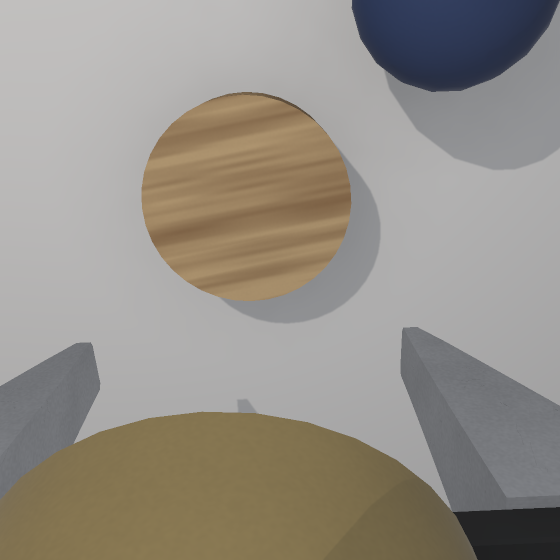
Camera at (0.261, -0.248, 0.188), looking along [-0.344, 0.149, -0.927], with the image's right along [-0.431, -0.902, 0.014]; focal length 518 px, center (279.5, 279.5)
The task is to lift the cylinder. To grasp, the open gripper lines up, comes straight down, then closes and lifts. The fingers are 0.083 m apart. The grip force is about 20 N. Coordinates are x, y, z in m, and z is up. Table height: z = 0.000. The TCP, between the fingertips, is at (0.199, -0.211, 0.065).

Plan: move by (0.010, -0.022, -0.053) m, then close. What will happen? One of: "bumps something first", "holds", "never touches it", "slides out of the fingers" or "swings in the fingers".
bumps something first

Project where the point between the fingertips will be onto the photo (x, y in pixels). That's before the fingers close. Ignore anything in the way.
(297, 234)

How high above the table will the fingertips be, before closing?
0.012 m

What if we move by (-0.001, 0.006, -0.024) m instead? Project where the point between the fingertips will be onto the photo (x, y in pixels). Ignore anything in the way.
(235, 328)

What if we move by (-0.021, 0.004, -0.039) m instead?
(268, 350)

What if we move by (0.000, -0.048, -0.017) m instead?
(400, 262)

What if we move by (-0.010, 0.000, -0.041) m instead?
(266, 320)
